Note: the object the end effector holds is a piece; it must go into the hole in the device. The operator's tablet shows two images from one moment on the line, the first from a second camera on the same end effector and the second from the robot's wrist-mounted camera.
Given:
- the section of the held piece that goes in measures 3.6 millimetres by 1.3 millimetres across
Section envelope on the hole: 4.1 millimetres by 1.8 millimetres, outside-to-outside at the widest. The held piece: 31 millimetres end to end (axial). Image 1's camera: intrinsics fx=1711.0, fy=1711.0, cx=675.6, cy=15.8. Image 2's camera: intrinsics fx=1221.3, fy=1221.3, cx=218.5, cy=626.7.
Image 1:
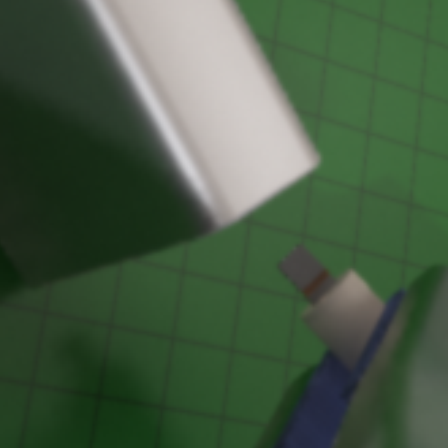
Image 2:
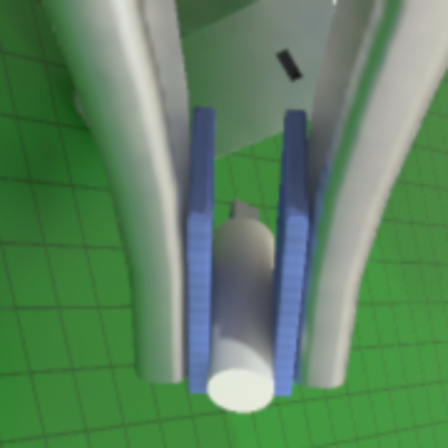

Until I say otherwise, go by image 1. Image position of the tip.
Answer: (288, 254)

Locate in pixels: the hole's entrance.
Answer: (229, 208)

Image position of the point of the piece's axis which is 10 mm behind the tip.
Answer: (349, 319)

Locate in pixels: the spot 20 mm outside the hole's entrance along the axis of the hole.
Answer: (322, 375)

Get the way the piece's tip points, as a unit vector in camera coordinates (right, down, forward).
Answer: [-0.65, -0.74, -0.15]

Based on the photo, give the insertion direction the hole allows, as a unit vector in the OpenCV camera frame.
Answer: [-0.44, -0.88, -0.15]

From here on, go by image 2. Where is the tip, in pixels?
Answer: (244, 207)

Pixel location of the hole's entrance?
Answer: (289, 65)

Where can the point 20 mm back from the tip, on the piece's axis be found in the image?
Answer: (241, 323)

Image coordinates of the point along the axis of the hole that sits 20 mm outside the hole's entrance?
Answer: (246, 168)

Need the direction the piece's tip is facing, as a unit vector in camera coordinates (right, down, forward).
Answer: [0.02, -0.86, 0.50]

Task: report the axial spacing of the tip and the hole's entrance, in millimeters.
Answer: 9.6 mm

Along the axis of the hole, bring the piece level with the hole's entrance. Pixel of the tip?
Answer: (263, 160)

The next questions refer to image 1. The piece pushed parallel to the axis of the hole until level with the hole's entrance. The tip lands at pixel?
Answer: (247, 179)

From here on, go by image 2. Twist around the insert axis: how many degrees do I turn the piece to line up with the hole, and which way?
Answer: 24°, clockwise

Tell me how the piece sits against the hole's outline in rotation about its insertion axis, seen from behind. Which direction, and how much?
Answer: Counterclockwise, 24 degrees

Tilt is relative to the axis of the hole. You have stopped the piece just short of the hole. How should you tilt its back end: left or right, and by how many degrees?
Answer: Left, 14°

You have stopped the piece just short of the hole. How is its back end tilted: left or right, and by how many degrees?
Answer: Right, 14°

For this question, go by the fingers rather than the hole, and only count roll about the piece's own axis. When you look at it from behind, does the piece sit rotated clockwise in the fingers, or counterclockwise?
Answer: clockwise

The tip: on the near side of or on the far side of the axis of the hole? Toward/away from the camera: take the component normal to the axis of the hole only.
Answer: far side

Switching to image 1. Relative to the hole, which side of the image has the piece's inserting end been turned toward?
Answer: Left

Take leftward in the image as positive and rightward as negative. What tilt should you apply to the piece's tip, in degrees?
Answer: -14°

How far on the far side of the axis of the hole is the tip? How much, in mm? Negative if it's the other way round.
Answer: 14.1
